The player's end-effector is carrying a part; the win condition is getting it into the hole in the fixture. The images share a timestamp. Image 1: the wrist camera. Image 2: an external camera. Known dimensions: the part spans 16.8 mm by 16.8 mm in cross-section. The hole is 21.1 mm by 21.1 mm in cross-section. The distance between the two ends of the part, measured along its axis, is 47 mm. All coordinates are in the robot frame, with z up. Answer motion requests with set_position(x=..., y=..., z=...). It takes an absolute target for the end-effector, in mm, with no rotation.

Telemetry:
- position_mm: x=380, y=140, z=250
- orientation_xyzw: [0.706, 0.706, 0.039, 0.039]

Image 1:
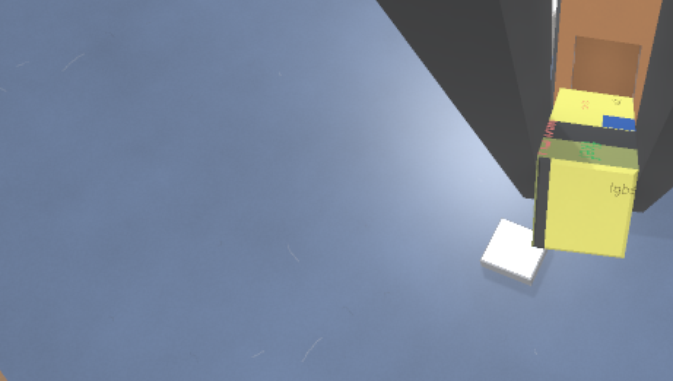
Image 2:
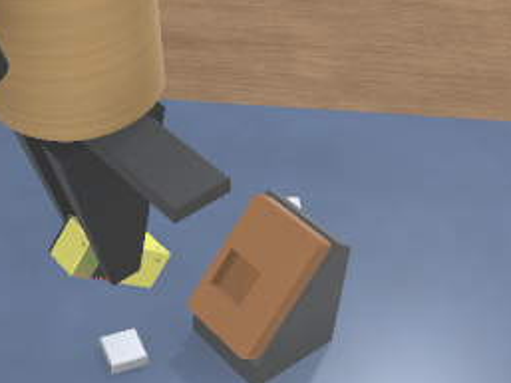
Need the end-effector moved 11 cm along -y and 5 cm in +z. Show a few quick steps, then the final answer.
Now at x=380, y=140, z=250
Move by x=0, y=-110, z=50
x: 380 + 0 = 380
y: 140 - 110 = 30
z: 250 + 50 = 300
Answer: set_position(x=380, y=30, z=300)
